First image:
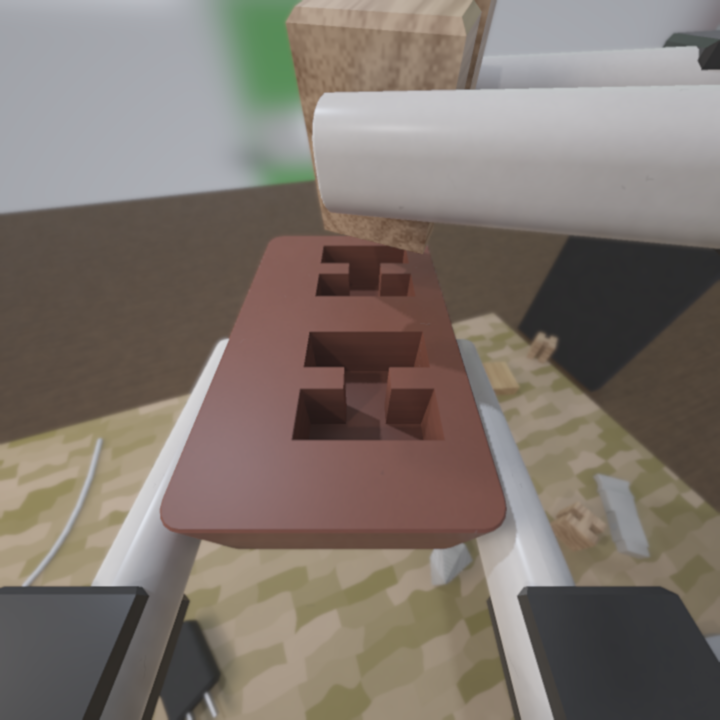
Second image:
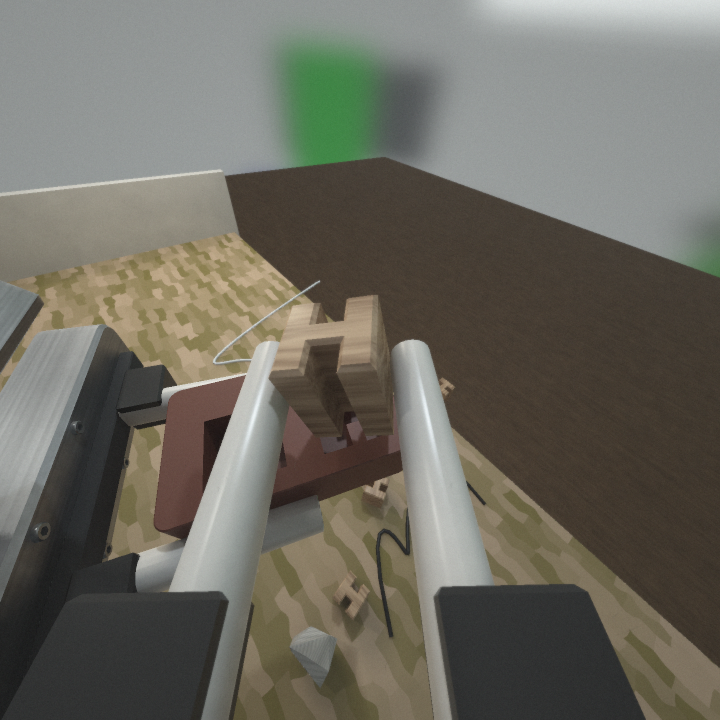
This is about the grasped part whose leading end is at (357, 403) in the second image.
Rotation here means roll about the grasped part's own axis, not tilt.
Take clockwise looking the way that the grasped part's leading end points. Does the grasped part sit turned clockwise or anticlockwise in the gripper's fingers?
Clockwise
